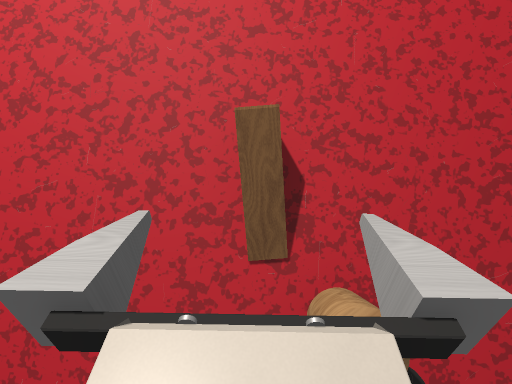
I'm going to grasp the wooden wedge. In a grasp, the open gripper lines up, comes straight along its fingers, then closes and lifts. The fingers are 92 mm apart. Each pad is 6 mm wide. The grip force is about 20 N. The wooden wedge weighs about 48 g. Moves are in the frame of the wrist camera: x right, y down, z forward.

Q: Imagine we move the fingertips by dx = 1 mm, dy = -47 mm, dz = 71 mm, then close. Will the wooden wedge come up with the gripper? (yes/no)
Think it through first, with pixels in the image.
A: Open fingertips: (190, 137) and (325, 139)
Their height above the table: 43 mm
Way in: clear.
Between the pads: nothing. They close 5 mm short of it.
Answer: no

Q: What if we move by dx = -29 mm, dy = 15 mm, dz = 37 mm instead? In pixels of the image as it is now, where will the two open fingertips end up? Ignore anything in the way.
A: (122, 236) and (285, 239)

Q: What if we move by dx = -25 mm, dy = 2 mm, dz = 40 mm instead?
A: (132, 212) and (292, 214)

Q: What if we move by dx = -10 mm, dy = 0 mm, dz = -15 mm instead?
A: (110, 217) and (348, 221)

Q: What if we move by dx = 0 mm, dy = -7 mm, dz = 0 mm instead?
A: (150, 199) and (360, 202)

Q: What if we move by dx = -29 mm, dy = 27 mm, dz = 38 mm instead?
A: (124, 256) and (286, 259)

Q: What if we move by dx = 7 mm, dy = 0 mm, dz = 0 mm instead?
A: (165, 214) and (375, 217)

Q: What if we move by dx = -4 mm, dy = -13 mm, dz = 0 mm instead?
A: (141, 186) and (351, 189)
